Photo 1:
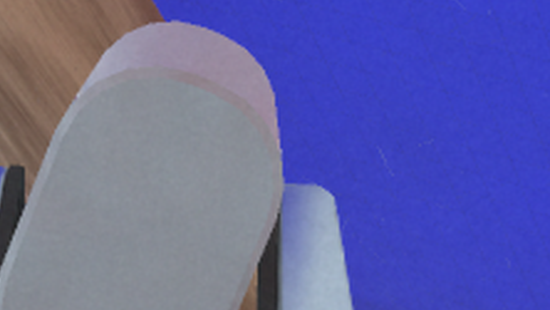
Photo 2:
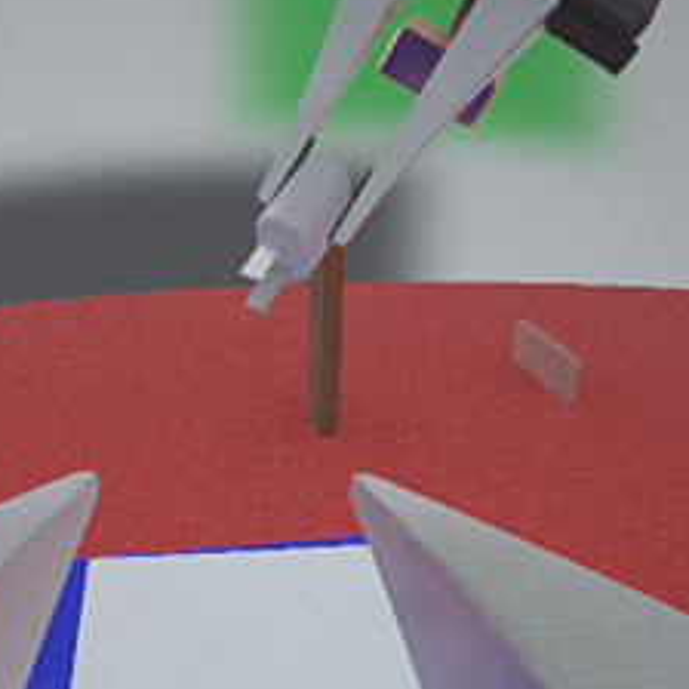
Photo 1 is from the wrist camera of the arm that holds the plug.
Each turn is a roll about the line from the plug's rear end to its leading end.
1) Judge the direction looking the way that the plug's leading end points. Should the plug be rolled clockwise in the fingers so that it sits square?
No

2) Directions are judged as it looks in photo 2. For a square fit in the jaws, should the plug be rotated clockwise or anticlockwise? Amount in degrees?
19° clockwise
